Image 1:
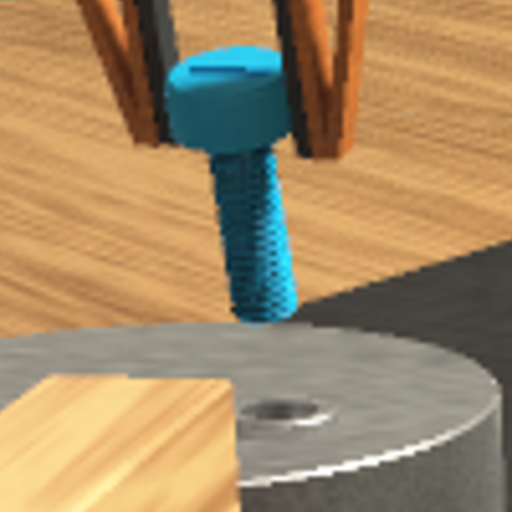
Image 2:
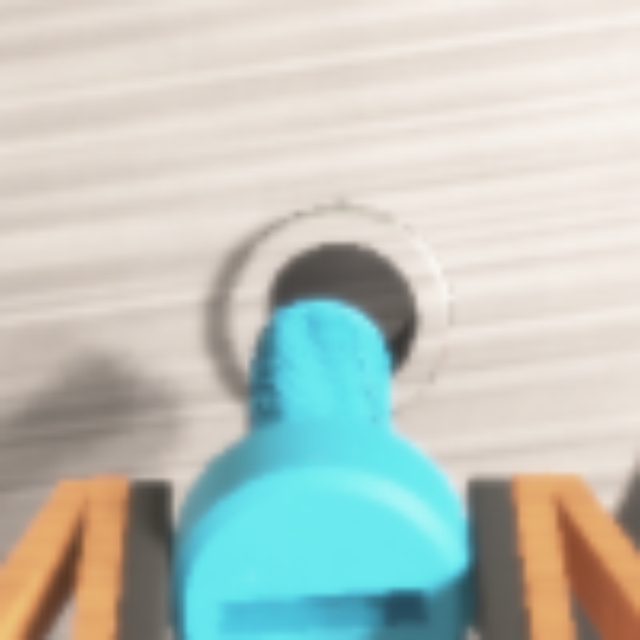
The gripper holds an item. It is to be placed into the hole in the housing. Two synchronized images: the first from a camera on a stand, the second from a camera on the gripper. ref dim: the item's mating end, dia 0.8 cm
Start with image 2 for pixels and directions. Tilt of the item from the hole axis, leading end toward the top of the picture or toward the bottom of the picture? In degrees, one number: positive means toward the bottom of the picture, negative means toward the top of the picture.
-15
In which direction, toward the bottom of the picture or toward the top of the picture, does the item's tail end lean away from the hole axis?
Down
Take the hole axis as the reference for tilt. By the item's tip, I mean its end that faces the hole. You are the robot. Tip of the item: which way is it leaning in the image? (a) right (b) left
b
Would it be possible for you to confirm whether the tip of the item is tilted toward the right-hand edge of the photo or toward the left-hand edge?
It is tilted toward the left-hand edge.
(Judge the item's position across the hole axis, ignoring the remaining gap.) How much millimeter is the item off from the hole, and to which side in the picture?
0.9 mm to the left
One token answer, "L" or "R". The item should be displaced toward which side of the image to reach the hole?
R
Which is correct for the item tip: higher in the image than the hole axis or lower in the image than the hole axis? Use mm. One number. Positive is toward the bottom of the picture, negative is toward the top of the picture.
0.6
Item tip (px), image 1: (265, 310)
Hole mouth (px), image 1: (280, 410)
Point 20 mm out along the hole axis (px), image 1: (271, 245)
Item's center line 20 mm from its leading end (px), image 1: (241, 156)
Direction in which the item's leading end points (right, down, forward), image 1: [0.08, 0.85, 0.53]
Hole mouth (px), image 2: (339, 320)
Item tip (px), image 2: (318, 362)
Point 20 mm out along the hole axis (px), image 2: (331, 373)
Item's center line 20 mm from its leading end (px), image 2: (320, 517)
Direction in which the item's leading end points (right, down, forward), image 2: [0.05, -0.45, 0.89]
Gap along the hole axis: 12.2 mm
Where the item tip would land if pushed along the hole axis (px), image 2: (324, 330)
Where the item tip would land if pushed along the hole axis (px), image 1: (270, 410)
